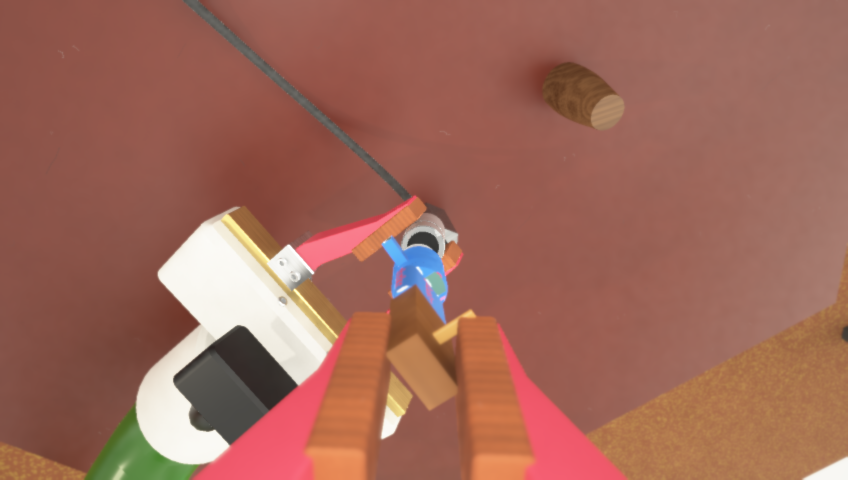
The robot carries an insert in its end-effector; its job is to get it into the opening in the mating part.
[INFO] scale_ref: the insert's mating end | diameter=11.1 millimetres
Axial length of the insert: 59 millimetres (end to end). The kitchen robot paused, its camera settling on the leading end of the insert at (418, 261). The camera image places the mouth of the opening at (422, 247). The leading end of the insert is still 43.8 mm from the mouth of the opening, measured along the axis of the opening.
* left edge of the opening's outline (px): (407, 247)
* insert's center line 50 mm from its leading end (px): (422, 345)
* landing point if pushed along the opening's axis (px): (424, 229)
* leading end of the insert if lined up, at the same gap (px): (416, 283)
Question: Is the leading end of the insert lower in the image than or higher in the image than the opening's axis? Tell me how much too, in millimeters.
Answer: higher, 6.9 mm
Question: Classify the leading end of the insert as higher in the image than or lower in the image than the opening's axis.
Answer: higher
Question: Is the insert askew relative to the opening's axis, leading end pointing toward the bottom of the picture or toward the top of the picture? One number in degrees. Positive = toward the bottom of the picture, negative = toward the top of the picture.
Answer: -2
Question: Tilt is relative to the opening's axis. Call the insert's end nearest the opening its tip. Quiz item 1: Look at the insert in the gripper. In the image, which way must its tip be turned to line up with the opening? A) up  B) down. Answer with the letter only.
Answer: B
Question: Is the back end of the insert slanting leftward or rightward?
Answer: It slants rightward.
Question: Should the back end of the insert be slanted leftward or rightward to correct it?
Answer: It should be slanted leftward.
